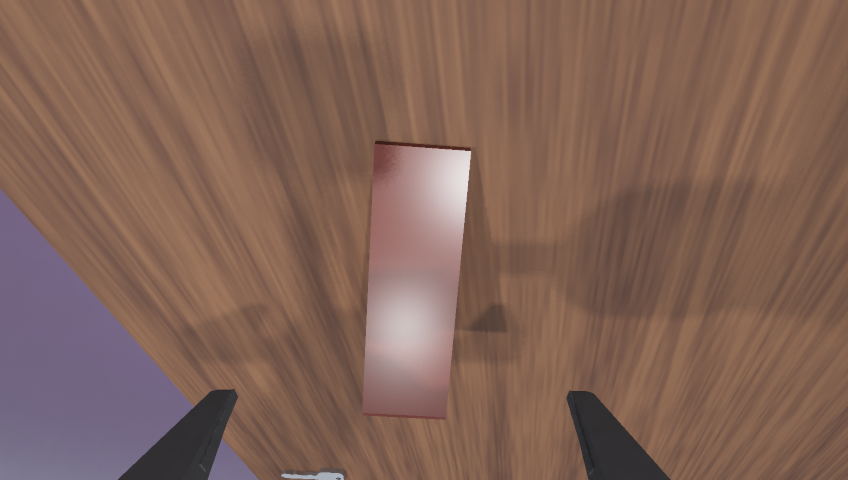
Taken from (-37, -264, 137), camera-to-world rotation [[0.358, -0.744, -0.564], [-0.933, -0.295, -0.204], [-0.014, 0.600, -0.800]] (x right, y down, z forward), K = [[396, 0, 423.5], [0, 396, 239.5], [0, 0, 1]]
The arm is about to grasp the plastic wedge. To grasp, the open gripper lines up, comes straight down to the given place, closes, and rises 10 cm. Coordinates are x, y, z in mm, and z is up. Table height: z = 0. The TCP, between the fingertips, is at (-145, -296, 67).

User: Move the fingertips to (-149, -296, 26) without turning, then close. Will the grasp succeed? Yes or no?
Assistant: Yes

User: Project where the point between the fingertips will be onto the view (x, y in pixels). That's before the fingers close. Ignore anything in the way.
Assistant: (403, 305)

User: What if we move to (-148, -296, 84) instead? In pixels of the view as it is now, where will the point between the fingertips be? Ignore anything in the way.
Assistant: (393, 454)
